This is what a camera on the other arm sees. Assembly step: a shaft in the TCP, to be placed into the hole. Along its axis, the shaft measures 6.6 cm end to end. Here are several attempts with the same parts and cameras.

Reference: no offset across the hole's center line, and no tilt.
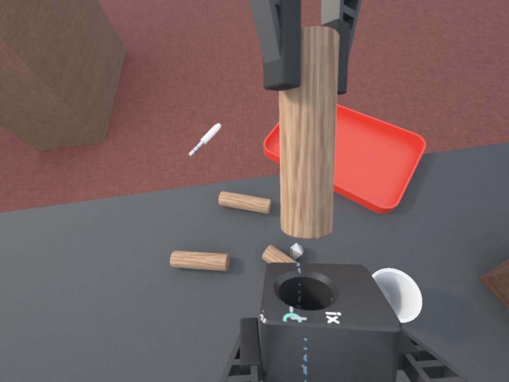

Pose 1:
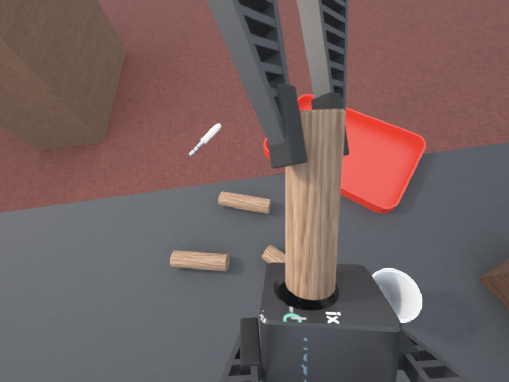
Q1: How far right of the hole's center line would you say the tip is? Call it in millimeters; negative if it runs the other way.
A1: 1.7
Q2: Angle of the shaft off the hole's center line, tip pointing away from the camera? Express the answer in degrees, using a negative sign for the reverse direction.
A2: 2
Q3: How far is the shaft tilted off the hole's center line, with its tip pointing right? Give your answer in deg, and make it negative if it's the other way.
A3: -1
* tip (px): (309, 285)
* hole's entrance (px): (305, 287)
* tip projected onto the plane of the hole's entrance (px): (309, 290)
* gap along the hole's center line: 2.2 mm

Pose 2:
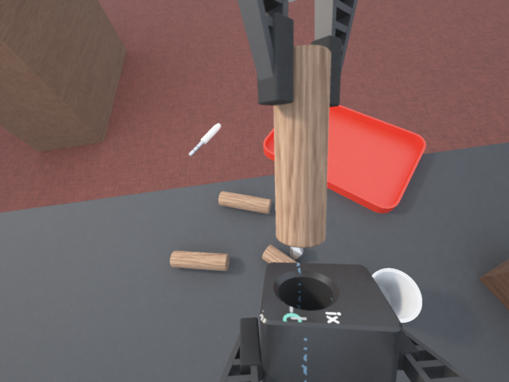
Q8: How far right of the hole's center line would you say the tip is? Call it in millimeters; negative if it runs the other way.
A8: -2.1
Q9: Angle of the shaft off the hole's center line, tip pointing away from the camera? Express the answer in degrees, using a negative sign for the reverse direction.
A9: 0
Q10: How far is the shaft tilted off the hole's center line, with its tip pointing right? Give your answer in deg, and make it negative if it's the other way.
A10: 0
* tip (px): (300, 237)
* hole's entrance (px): (305, 287)
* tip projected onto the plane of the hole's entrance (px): (300, 285)
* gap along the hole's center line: 20.9 mm

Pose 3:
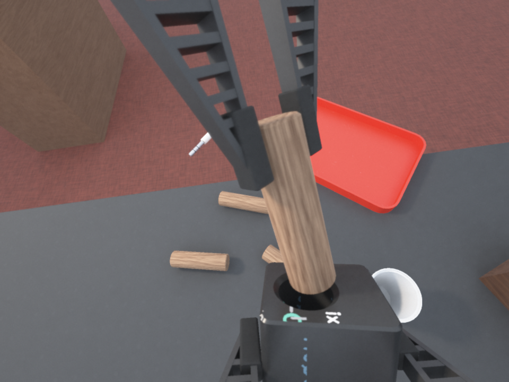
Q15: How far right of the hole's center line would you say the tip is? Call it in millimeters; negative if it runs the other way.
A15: 2.7
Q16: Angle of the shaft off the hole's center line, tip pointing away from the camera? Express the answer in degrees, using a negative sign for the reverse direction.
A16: 12
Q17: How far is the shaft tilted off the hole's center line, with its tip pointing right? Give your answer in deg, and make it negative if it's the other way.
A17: 12
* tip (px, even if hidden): (312, 277)
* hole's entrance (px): (305, 287)
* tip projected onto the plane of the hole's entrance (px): (312, 283)
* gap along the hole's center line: 2.6 mm
